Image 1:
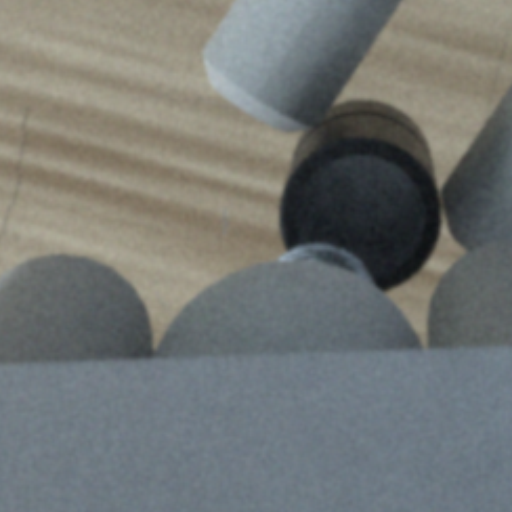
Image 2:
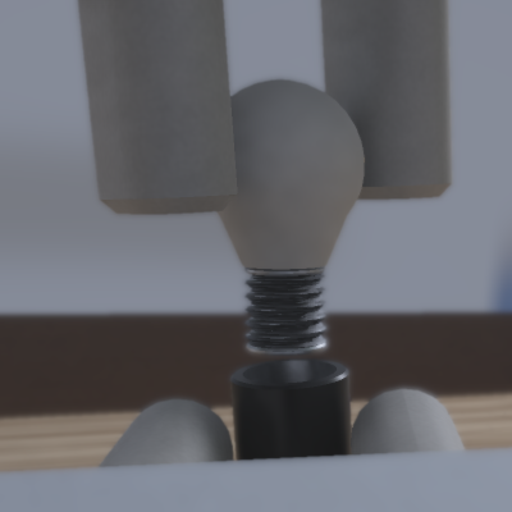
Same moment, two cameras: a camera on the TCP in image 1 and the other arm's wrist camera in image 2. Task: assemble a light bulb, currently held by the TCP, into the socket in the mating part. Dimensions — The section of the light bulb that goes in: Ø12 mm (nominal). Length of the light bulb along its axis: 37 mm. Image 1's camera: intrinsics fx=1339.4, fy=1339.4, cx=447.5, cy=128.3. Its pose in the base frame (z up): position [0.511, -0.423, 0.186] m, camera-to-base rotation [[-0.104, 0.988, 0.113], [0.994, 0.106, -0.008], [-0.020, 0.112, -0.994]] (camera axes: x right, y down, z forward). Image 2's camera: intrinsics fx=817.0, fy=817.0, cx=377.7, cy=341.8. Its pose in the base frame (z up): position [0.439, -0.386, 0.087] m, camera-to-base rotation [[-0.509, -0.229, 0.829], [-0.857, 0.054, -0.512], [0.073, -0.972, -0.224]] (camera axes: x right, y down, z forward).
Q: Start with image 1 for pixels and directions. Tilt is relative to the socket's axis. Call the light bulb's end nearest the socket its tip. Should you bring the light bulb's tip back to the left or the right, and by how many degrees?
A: The left, 3°
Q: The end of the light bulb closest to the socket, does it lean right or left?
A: It leans right.
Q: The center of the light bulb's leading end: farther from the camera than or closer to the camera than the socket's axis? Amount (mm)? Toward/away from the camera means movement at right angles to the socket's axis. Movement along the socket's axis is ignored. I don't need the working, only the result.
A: Farther, 8.2 mm
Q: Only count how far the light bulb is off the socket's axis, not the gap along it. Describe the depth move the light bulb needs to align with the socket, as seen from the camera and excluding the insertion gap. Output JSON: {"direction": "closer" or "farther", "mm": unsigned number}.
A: {"direction": "closer", "mm": 8.2}
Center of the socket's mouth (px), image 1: (360, 218)
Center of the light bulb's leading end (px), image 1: (318, 300)
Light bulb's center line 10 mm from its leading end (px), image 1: (309, 335)
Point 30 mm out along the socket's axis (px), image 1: (357, 319)
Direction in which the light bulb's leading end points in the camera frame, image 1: [-0.01, -0.19, 0.98]
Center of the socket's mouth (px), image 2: (289, 371)
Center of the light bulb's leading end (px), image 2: (286, 348)
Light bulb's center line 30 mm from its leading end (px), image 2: (282, 134)
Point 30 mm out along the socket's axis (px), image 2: (276, 140)
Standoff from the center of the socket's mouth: 1.2 mm
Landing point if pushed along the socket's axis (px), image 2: (286, 356)
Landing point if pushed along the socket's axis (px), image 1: (319, 296)
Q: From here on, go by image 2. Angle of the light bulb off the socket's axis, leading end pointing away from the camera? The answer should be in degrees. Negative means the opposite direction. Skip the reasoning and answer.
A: -1
